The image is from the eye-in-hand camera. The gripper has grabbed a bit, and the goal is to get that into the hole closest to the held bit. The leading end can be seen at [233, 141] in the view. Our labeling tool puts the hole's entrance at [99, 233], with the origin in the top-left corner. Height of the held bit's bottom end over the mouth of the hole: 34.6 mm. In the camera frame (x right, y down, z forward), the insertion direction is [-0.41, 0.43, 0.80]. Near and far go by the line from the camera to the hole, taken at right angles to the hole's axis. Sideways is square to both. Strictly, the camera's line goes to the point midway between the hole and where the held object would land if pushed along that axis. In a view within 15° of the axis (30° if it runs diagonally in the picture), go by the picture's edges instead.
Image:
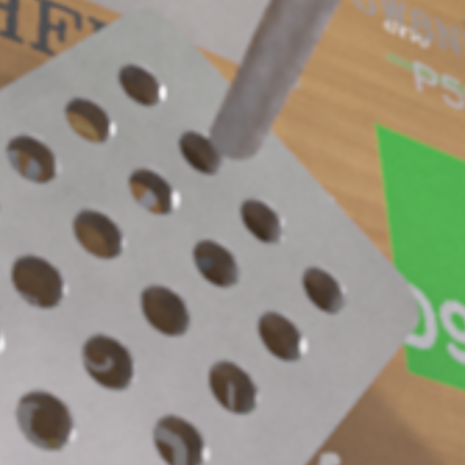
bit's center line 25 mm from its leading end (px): [287, 32]
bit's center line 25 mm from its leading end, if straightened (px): [347, 35]

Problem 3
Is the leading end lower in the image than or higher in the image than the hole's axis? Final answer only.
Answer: lower

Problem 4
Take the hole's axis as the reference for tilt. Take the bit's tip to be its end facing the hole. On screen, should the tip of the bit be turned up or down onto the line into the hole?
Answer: up

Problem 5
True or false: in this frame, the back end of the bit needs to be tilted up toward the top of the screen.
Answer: False

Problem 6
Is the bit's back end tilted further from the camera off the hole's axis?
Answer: no

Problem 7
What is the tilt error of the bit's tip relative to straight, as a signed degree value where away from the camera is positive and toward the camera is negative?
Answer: +16°
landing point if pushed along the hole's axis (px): [113, 251]
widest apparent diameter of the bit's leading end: 43 px
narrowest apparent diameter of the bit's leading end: 34 px
